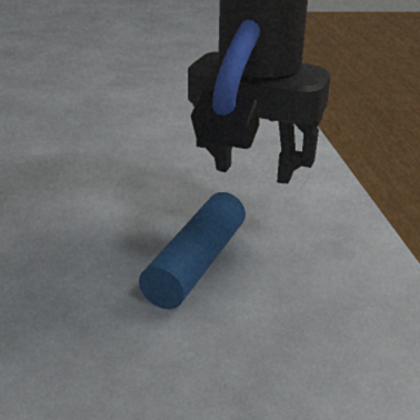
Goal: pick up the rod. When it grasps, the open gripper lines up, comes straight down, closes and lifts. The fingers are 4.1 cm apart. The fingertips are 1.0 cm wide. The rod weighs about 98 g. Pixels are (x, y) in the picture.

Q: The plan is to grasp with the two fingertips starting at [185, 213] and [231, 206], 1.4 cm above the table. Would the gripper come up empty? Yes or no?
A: Yes
